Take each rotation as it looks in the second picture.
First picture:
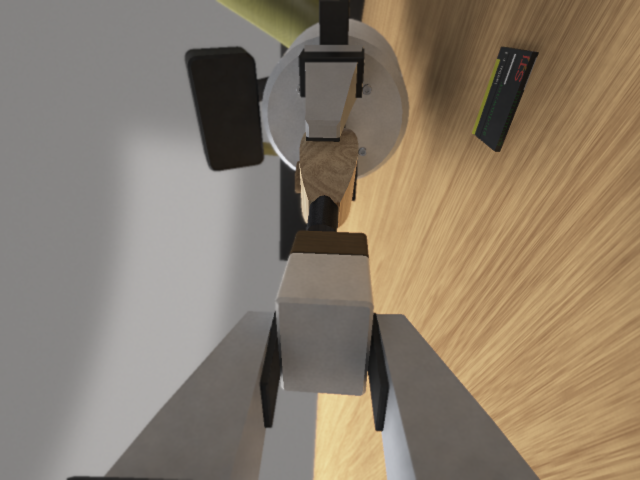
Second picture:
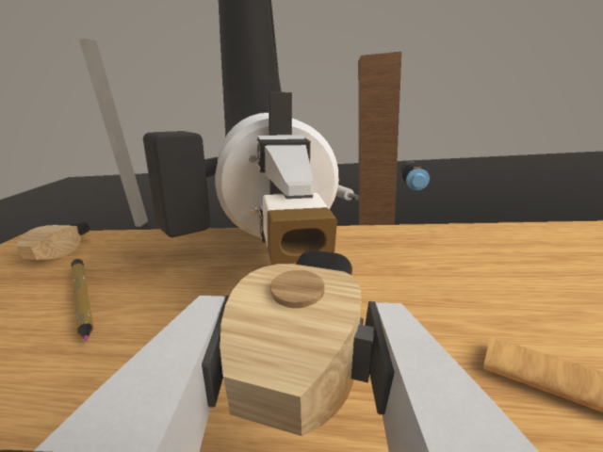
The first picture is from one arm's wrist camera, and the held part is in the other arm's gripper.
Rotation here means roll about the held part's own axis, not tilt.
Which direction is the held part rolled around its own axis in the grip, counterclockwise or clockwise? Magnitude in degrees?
3.0° counterclockwise
